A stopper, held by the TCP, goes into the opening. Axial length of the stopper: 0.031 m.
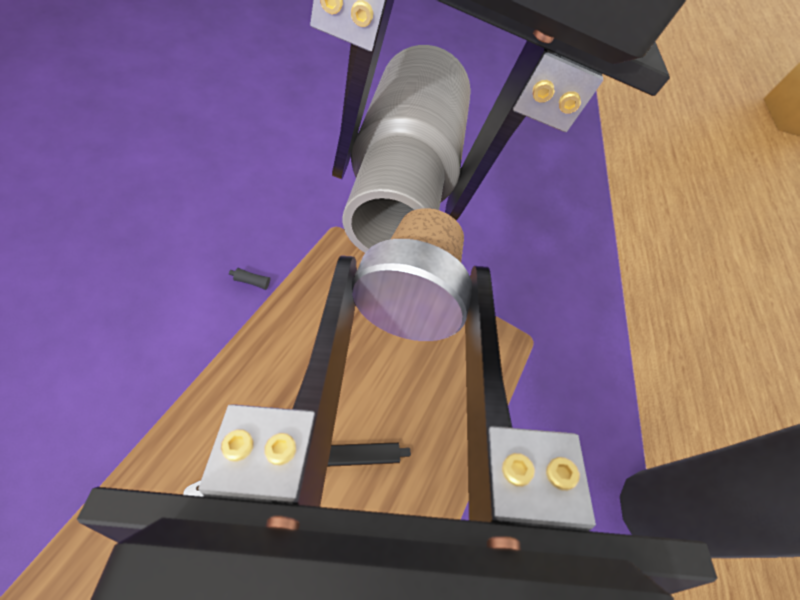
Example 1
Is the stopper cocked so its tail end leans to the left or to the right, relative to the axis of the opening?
left
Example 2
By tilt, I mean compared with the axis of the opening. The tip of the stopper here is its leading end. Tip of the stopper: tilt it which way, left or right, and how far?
6° to the left
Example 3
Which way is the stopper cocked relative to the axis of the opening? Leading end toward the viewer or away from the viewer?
toward
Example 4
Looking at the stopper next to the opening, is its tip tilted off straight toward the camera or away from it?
Its tip is tilted off toward the camera.
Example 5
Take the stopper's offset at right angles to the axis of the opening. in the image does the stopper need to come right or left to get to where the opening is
left
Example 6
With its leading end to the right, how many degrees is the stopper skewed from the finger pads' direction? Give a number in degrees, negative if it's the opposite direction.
11
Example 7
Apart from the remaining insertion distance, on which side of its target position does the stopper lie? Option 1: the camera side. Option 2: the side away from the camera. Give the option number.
1
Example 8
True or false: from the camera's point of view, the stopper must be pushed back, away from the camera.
True
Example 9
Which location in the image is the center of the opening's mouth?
[388, 228]
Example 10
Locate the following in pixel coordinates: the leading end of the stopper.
[431, 234]
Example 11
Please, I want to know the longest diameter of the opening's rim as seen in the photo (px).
76 px
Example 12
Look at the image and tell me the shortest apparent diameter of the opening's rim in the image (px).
56 px
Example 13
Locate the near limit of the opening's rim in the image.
[393, 199]
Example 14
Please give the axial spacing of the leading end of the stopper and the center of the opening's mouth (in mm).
1 mm
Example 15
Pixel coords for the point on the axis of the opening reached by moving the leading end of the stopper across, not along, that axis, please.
[387, 231]
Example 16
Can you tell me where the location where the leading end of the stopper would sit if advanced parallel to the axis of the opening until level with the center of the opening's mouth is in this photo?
[432, 231]
